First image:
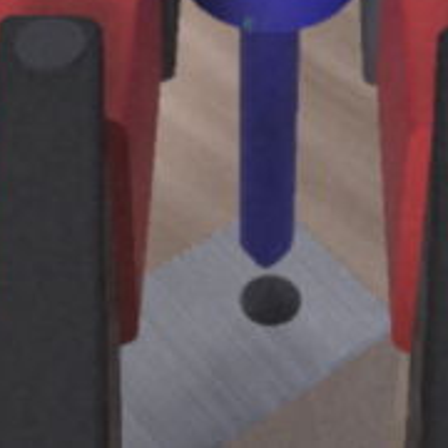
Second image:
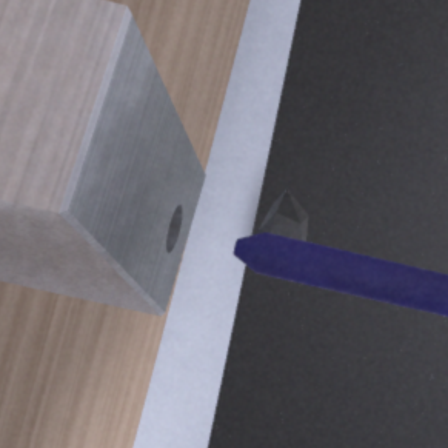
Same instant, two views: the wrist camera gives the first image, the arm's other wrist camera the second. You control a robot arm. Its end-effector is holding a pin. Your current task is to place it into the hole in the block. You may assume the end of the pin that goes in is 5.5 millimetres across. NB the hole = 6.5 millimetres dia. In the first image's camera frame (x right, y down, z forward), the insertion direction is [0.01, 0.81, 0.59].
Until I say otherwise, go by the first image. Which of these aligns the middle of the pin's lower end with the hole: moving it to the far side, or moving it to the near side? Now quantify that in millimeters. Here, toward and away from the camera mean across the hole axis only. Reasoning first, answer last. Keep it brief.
The first image: leading end at (266, 259), hole at (270, 300)
The second image: leading end at (235, 246), hole at (174, 228)
Let g be the gap along the axis, d the offset away from the first image's camera, and s the offset to the right in the first image
s ≈ -0.5 mm
In the first image it looks 3.9 mm out along the axis: 0.61 g + 0.79 d = 3.9
In the second image it looks 7.8 mm out along the axis: 0.98 g + 0.17 d + 0.13 s = 7.8
Solving: g = 8.3 mm, d = -1.5 mm
=> far side, 1.5 mm

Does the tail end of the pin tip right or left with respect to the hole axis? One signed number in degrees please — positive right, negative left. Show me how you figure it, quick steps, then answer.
Leading end at (266, 259)
30 mm back along its center line: (269, 45)
If it were straight, that would be at (269, 45)
The difference has a component of 0.0 px right
At about 11.03 px/mm, that's 0.0 / 11.03 = 0.0 mm
Its tail end leans asin(0.0 / 30) = 0° that way
=> 0
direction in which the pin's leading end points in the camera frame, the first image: [0.01, 0.81, 0.59]
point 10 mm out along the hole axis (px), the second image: (251, 246)
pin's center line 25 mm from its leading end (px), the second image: (424, 290)
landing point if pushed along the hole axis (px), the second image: (171, 231)
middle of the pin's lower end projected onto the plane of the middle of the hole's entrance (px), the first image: (265, 311)
